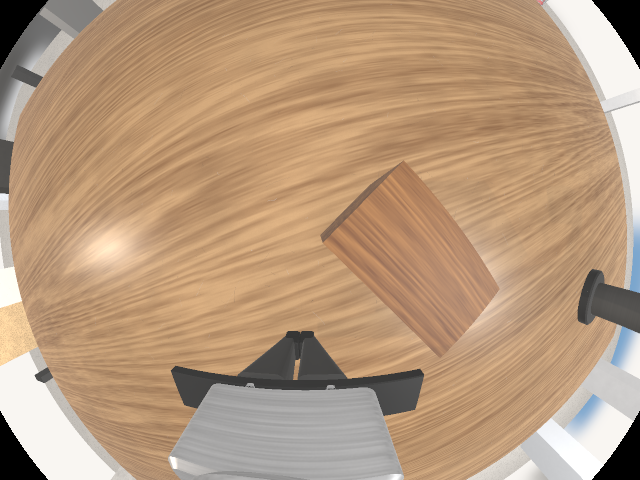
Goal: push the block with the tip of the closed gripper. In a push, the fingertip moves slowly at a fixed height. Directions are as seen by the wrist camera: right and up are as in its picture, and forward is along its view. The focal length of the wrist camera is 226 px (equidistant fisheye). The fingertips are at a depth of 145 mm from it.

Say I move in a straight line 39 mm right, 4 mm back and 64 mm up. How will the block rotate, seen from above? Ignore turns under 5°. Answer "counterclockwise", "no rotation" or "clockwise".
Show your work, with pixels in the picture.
The push goes from (300, 339) to (361, 247).
In the picture, it goes mostly up.
The center of mass is at (404, 260). Projected to the push's height, it's at (394, 255).
The push's line passes left of the center of mass.
Pushing up, left of the center of mass, turns it clockwise.
Answer: clockwise

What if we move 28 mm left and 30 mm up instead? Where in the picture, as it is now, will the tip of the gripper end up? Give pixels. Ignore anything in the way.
(257, 297)

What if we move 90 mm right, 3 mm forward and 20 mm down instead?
(418, 354)

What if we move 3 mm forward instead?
(301, 337)

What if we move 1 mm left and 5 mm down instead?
(299, 346)
